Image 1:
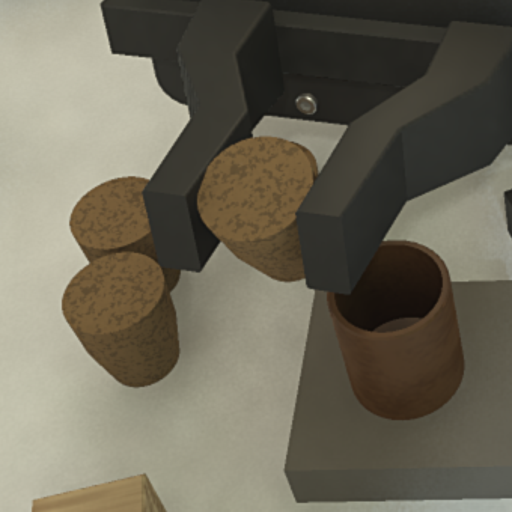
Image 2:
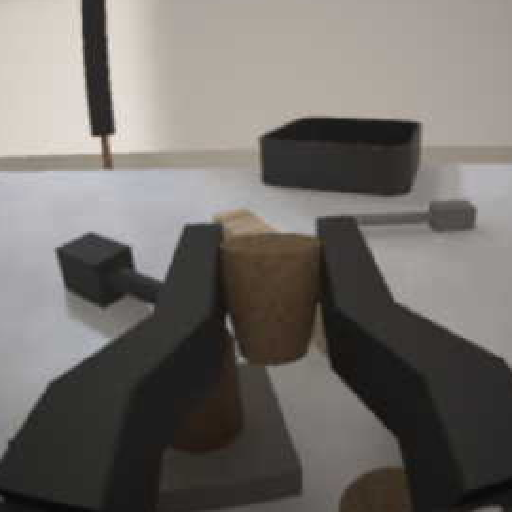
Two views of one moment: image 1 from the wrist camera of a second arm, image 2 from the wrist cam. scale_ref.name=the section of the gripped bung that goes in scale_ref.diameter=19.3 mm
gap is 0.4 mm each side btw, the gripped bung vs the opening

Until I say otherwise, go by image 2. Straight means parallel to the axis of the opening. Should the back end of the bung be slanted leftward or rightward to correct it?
It should be slanted leftward.
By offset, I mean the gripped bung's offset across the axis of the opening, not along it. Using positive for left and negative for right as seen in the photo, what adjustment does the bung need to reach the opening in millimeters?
+19 mm
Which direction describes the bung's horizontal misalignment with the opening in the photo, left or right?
Right
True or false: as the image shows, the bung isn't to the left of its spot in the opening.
True
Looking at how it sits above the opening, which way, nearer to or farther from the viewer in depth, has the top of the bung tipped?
Away from the viewer
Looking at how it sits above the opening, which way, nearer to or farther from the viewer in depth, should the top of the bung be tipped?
Toward the viewer
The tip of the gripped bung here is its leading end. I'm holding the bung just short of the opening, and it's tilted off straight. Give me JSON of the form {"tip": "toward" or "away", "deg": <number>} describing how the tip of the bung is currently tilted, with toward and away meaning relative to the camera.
{"tip": "toward", "deg": 14}
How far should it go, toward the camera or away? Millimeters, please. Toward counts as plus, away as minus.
-8 mm
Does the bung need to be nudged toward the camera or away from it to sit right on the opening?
Away from it
